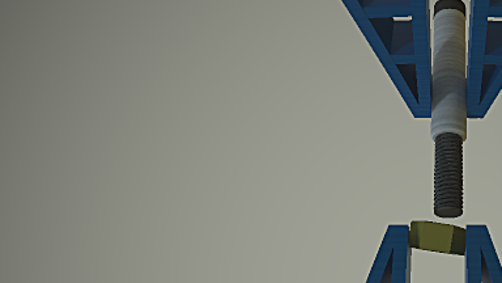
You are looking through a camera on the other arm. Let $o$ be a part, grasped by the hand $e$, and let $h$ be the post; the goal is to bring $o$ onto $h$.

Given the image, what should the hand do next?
Swing the part's rear end 8° right and 14° towards the camera, pivoting on its leading end. Shift the part 2.2 mm right and 3.6 mm away from the camera. Then push it straight on.
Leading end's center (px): (439, 224)
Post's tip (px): (448, 213)
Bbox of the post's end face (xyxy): [433, 208, 462, 218]
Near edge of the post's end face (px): (448, 208)
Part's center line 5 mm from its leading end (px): (436, 244)
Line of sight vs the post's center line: 70°
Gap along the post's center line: 4.3 mm
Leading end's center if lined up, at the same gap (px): (448, 229)
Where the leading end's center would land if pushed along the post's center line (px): (439, 208)
